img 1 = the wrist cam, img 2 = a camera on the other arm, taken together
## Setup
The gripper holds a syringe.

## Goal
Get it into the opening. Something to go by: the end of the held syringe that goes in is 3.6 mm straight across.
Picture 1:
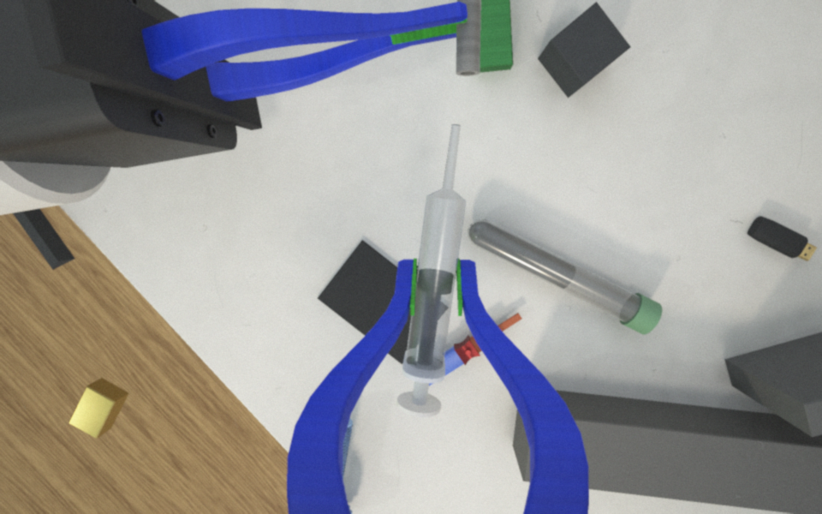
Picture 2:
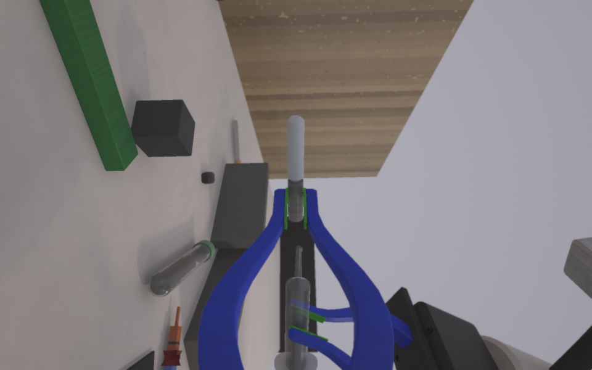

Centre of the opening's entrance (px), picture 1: (467, 73)
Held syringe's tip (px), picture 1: (456, 124)
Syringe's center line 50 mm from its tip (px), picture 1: (436, 275)
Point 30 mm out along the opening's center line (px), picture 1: (466, 169)
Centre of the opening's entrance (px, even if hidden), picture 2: (295, 217)
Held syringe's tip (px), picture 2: (299, 247)
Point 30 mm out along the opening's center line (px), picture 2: (295, 263)
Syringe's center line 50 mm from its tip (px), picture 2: (297, 322)
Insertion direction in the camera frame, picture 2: [0.00, -0.88, -0.48]
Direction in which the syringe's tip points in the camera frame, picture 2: [0.02, -0.93, -0.37]
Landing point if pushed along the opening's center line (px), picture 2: (299, 221)
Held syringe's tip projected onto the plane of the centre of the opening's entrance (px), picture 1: (456, 72)
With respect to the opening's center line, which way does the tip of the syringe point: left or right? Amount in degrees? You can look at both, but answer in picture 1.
Right, 7°
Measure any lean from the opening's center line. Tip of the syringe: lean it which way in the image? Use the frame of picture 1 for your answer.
Left
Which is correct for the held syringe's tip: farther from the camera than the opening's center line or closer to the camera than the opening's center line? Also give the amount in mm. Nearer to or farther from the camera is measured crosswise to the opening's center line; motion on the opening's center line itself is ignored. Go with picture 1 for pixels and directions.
Closer, 2 mm
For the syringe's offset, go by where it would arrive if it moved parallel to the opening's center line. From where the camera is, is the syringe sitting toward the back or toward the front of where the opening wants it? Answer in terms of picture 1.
front
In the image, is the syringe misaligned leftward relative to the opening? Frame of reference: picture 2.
No
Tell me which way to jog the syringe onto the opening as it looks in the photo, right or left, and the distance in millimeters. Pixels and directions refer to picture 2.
Left, 2 millimeters
